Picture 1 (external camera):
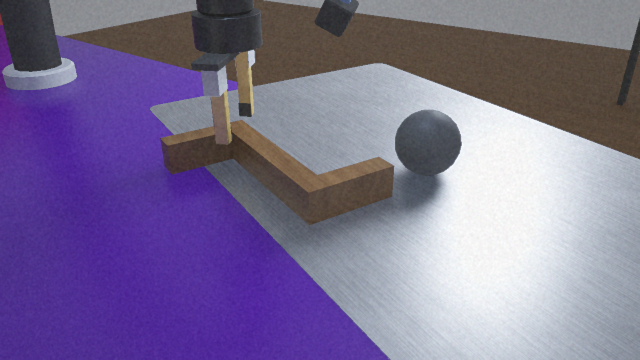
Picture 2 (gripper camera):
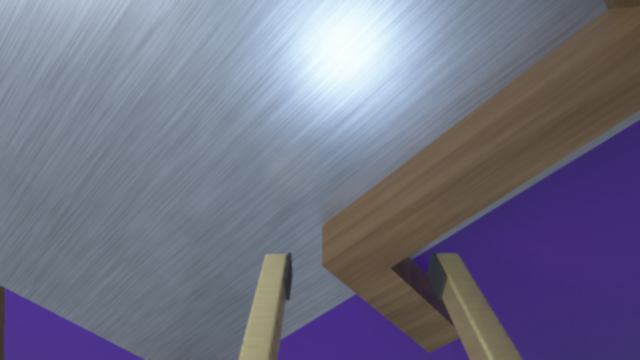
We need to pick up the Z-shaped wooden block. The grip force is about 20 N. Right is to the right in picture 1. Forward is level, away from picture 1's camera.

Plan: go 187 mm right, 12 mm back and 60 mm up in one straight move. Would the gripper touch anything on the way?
No
